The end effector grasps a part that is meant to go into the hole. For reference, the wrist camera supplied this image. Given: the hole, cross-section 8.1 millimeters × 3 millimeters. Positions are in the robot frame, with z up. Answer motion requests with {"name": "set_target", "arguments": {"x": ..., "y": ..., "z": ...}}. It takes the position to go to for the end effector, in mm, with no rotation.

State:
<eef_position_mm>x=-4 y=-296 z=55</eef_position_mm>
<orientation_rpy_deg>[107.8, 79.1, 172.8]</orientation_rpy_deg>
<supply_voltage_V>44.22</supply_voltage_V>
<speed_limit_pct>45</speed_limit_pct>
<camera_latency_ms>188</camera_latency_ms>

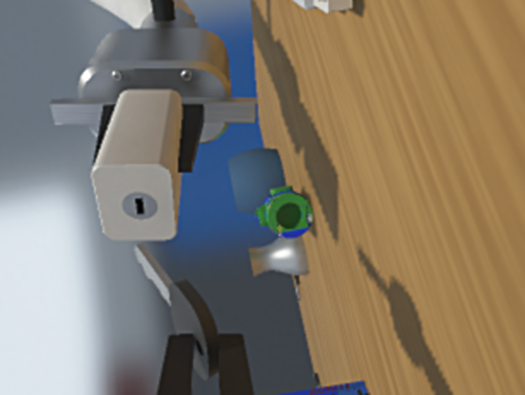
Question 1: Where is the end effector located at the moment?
x=-4 y=-296 z=55
